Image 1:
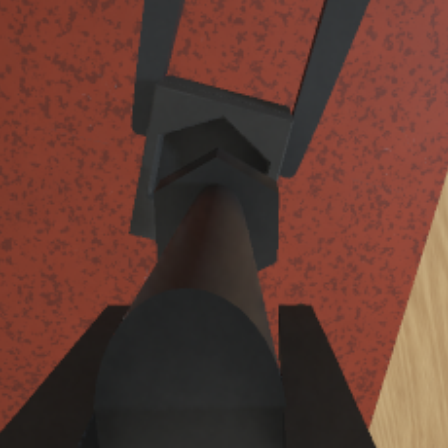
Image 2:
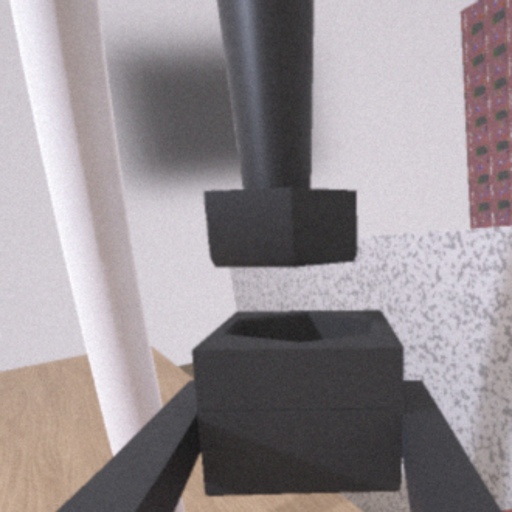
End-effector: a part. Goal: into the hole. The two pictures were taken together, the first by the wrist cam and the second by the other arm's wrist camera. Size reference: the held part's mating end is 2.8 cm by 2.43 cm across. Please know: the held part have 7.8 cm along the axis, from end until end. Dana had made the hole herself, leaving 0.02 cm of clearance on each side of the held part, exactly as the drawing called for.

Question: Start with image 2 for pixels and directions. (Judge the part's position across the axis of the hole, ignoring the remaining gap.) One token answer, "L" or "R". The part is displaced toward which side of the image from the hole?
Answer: L
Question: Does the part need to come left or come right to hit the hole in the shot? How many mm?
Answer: Right, 4 mm
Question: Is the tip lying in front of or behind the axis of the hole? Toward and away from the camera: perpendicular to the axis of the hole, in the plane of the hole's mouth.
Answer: Behind
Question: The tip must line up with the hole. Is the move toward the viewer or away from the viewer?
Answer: Toward
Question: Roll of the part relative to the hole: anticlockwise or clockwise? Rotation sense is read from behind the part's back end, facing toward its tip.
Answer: Anticlockwise
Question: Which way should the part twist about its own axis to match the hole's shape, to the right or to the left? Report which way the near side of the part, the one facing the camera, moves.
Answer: Left
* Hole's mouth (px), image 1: (208, 179)
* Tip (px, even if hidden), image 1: (219, 211)
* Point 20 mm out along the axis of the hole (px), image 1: (200, 204)
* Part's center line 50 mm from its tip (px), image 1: (206, 310)
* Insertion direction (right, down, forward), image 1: [-0.02, -0.40, 0.91]
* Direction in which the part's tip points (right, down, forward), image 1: [-0.04, -0.40, 0.92]
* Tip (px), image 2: (281, 262)
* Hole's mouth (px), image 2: (304, 324)
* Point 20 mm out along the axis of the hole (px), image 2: (301, 206)
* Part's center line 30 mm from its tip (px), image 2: (269, 71)
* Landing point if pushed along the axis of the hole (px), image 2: (283, 321)
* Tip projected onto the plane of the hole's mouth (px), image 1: (222, 198)
